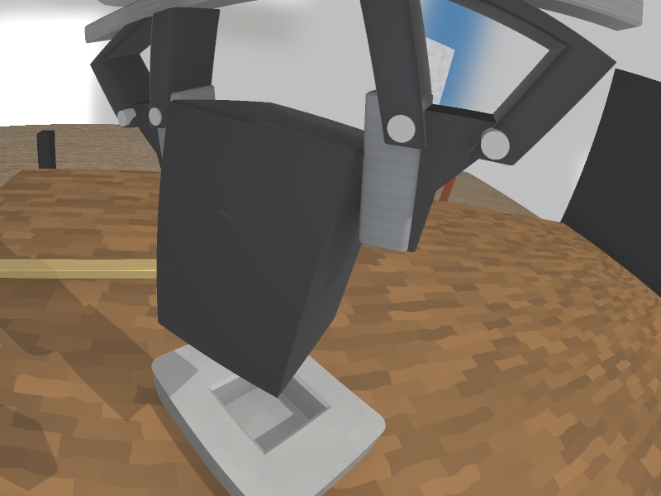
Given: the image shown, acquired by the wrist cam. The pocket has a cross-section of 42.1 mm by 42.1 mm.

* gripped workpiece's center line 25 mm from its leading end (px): (265, 252)
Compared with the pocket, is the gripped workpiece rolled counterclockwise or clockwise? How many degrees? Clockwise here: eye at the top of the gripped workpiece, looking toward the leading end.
20 degrees counterclockwise
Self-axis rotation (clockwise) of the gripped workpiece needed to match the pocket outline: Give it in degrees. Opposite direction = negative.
20
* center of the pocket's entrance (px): (269, 398)
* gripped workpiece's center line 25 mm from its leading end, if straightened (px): (261, 253)
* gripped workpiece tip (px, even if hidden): (251, 323)
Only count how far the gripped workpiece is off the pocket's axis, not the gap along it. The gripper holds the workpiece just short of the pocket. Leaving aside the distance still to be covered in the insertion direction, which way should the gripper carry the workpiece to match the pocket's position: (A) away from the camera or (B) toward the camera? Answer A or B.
A
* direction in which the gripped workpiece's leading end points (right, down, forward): [-0.27, 0.86, 0.44]
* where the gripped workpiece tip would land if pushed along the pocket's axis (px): (240, 439)
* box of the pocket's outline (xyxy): [212, 356, 327, 449]
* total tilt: 3 degrees
